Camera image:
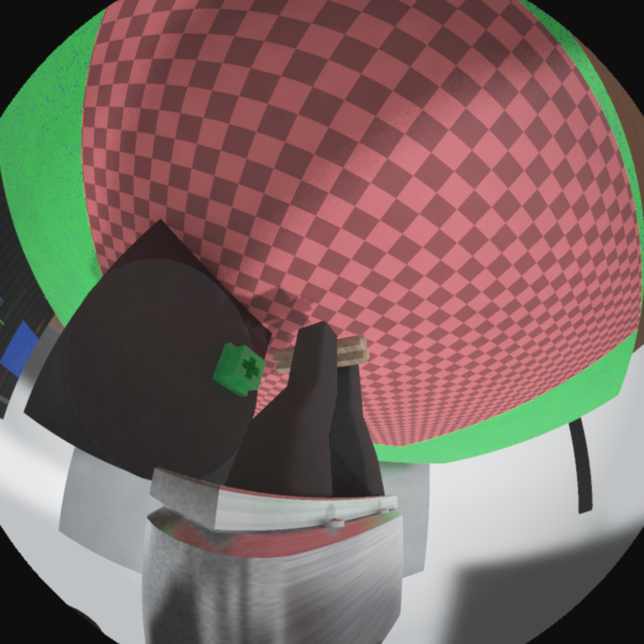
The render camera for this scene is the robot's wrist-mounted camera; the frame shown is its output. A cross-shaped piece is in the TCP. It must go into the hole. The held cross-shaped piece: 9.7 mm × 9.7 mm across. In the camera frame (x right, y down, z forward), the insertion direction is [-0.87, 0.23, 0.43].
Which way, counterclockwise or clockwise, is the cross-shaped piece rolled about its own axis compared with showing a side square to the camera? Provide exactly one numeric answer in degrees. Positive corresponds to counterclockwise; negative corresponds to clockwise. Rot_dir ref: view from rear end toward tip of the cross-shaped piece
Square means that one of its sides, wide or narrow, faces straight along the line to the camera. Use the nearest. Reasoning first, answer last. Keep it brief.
Across its tip, its midline runs from [276, 370] to [280, 352]
Square to the camera, that would run from [280, 371] to [277, 350]
So it's rolled about 35° clockwise
Answer: -35

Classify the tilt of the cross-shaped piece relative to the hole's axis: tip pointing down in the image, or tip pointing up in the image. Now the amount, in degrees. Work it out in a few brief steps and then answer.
Tip at [278, 361]
30 mm back along its center line: [348, 350]
If it were straight, that would be at [346, 347]
The difference has a component of 3.5 px down in the image
At about 2.87 px/mm, that's 3.5 / 2.87 = 1.2 mm
Its rear end leans asin(1.2 / 30) = 2° that way, so its tip points up in the image
Answer: 2 degrees up

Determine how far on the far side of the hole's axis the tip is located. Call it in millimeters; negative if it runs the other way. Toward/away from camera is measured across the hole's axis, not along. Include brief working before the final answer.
Tip at [278, 361], hole at [251, 367]
Gap along the axis ≈ 15.5 mm
Pushed straight in, it lands at [252, 366]
Its miss has a component of 0.7 px farther from the camera
Scale that way ≈ 1.56 px/mm
Offset = 0.7 / 1.56 = 0.4 mm
Answer: 0.4

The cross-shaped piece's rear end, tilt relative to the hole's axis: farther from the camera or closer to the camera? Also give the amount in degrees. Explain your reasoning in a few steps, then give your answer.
Tip at [278, 361]
30 mm back along its center line: [348, 350]
If it were straight, that would be at [346, 347]
The difference has a component of 1.5 px farther from the camera
At about 1.04 px/mm, that's 1.5 / 1.04 = 1.4 mm
Its rear end leans asin(1.4 / 30) = 3° that way, so its tip points closer to the camera
Answer: 3 degrees farther

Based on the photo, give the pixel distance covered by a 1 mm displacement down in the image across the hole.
2.3

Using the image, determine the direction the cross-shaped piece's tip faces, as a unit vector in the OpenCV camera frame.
[-0.90, 0.19, 0.40]

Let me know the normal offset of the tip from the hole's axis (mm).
0.8
